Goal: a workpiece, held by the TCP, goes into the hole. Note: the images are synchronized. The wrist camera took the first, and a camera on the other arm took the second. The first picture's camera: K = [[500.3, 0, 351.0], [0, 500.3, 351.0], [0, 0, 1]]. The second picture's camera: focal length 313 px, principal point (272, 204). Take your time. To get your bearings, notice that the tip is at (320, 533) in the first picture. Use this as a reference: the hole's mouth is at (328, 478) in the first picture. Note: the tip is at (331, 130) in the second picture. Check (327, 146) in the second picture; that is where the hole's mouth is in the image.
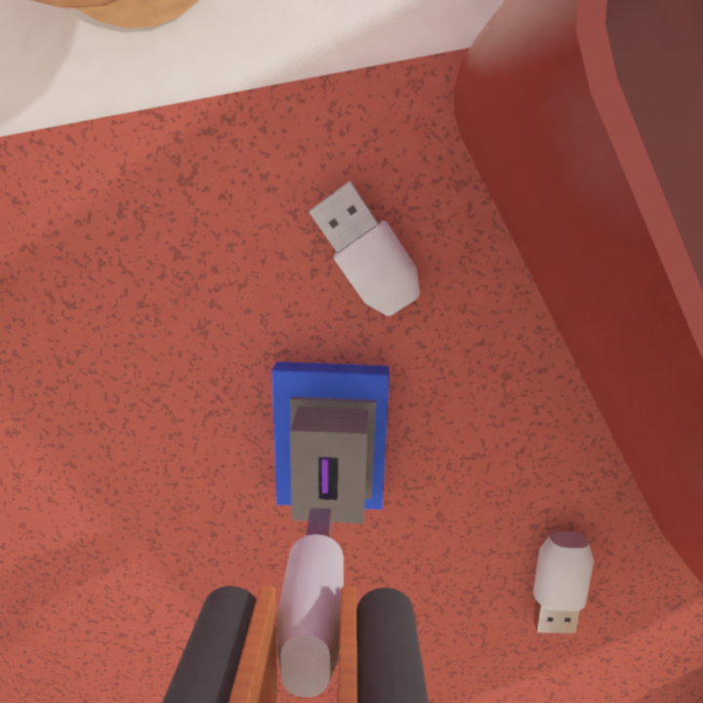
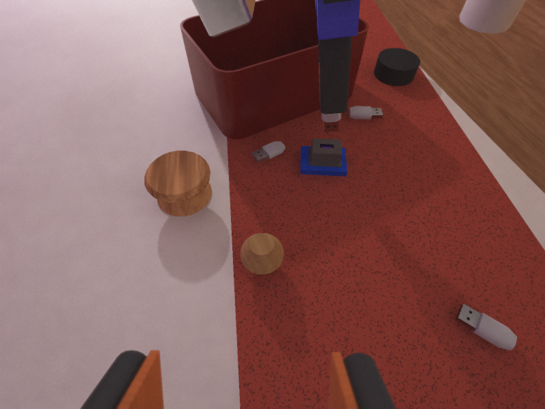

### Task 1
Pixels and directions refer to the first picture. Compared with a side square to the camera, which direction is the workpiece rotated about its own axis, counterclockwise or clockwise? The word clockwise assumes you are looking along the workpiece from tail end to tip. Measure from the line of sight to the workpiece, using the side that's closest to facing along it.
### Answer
Counterclockwise
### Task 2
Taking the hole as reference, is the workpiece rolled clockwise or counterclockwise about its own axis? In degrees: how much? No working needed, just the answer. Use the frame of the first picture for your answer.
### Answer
1.0° counterclockwise
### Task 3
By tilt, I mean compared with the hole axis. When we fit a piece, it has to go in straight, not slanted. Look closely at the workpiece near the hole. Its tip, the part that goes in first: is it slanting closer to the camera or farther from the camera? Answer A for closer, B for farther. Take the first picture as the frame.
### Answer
B
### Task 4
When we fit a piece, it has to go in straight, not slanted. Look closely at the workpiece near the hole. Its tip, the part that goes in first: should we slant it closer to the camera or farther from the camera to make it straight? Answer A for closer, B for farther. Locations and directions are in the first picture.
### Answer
A
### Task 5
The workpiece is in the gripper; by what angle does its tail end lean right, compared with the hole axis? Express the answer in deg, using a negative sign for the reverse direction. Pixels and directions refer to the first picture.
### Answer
1.1
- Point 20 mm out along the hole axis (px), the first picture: (319, 534)
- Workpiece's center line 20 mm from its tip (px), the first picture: (313, 598)
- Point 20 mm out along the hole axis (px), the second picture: (330, 128)
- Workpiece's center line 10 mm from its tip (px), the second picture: (331, 120)
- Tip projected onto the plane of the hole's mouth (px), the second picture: (327, 146)
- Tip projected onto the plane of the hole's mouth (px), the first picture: (328, 481)
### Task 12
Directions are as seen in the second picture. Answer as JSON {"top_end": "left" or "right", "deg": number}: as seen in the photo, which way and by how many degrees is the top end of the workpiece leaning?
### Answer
{"top_end": "left", "deg": 8.3}
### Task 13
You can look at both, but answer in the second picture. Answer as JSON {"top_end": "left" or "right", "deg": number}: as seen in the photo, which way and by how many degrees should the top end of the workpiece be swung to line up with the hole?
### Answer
{"top_end": "right", "deg": 8.3}
